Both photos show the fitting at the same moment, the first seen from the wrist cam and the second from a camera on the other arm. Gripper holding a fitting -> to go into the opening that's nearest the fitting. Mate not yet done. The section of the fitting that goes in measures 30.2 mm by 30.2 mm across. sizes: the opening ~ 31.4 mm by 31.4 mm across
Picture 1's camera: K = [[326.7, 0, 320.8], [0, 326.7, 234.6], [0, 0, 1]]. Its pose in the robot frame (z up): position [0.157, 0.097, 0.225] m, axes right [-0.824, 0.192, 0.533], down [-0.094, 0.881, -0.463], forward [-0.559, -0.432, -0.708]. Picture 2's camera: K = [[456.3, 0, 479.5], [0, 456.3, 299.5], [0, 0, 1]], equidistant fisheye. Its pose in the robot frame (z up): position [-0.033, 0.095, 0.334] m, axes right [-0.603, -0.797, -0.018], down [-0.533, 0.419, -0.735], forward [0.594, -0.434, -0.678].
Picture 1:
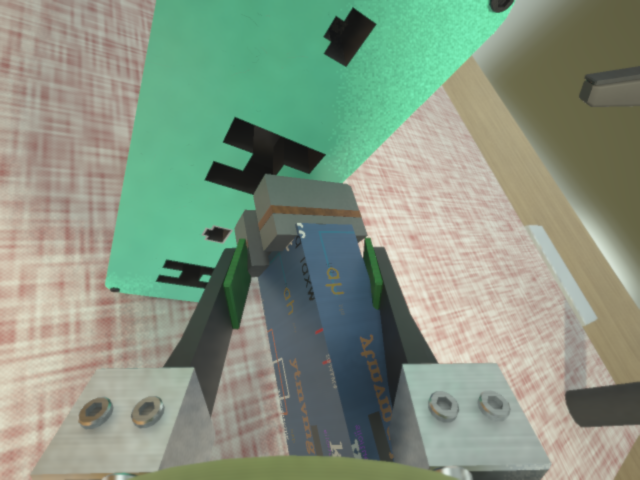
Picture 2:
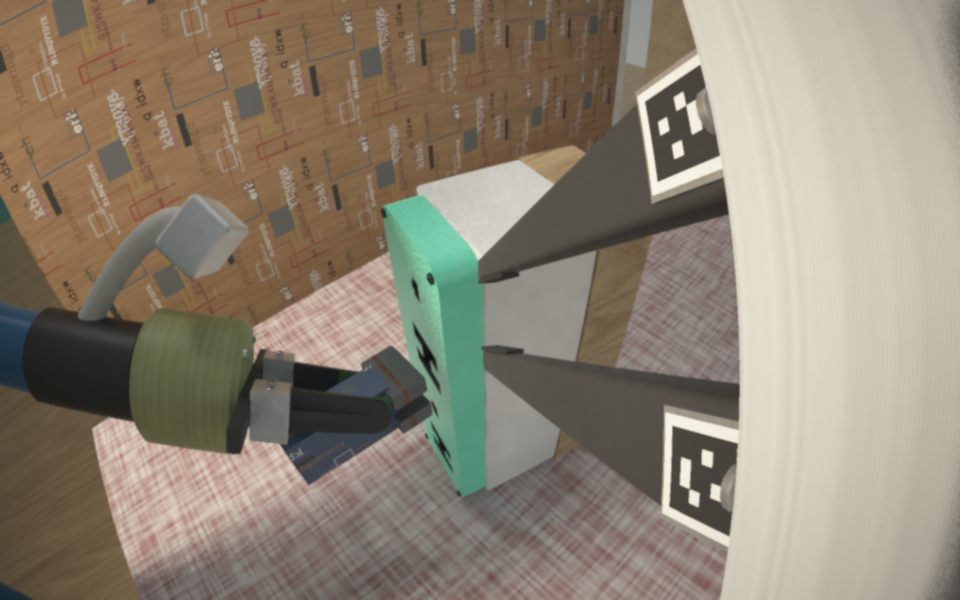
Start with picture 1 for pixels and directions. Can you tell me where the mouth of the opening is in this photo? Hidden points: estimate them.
(263, 167)
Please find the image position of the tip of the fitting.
(290, 204)
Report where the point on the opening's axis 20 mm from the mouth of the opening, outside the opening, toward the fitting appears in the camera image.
(261, 215)
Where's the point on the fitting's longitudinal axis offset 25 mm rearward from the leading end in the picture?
(306, 273)
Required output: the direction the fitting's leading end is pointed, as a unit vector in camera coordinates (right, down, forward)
[-0.24, -0.89, 0.40]
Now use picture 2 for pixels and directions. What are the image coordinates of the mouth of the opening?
(426, 358)
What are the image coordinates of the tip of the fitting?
(413, 379)
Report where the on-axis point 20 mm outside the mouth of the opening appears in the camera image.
(392, 372)
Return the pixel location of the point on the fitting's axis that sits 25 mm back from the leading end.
(373, 404)
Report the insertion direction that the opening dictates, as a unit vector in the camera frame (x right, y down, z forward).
[0.88, -0.33, 0.34]
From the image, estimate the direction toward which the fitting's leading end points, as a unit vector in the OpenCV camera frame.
[0.76, -0.45, 0.47]
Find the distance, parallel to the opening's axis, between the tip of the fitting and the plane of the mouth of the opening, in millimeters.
12 mm
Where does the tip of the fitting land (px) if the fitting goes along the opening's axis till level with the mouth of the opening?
(434, 370)
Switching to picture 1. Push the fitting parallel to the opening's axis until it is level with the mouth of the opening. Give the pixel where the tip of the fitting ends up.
(289, 176)
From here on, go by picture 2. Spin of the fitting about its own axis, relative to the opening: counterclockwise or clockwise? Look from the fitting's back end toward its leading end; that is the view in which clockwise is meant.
counterclockwise
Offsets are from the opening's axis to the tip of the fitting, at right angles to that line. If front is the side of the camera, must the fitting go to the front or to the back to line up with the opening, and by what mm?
To the back, 6 mm.
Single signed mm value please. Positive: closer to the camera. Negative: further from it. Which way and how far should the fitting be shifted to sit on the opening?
-6
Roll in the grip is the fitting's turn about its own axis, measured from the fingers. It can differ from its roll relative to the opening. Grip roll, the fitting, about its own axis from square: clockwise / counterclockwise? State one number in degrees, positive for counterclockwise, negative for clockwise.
-28.9
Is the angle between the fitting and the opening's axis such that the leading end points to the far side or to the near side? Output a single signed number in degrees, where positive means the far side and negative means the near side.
7.7
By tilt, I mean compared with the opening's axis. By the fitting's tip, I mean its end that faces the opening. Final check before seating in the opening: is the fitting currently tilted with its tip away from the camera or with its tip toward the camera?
It is tilted with its tip 7.7° away from the camera.
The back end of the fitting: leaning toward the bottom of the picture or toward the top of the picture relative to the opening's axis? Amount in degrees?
9.5° down
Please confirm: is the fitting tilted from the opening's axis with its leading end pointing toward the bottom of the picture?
no
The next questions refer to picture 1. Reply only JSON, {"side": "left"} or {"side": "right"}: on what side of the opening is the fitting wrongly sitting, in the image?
{"side": "right"}
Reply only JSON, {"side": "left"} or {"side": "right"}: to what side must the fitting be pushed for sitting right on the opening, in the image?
{"side": "left"}
